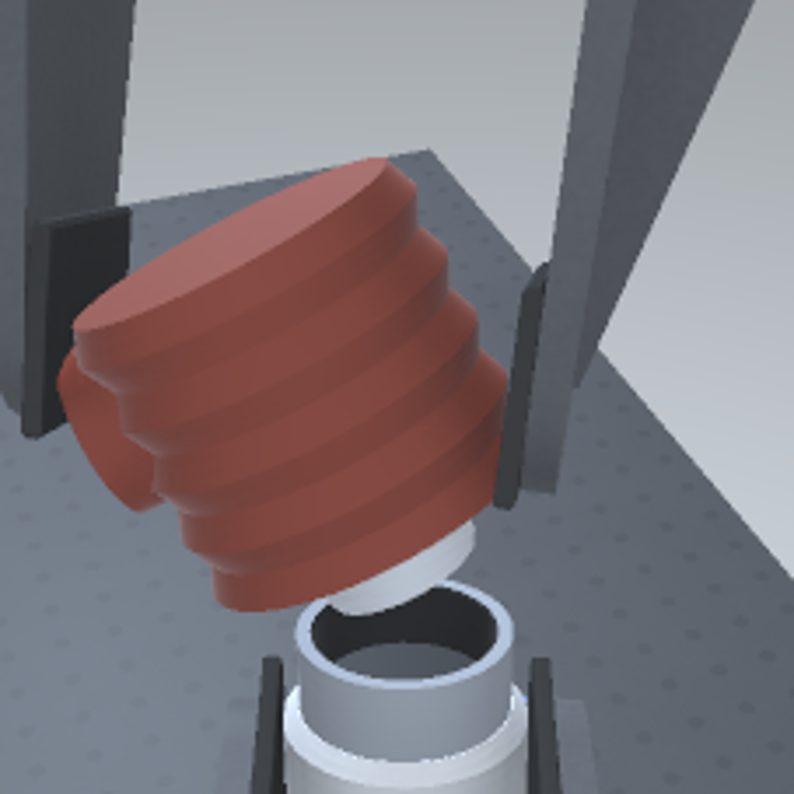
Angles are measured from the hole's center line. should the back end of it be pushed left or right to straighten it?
right

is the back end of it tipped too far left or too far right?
left

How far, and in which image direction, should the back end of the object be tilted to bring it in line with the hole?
26° to the right

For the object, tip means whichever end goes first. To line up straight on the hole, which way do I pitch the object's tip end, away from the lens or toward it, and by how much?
Away from the lens, 6°

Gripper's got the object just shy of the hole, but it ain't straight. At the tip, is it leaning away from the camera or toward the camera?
Toward

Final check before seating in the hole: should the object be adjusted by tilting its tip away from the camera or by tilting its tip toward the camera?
It should be adjusted by tilting its tip 6° away from the camera.
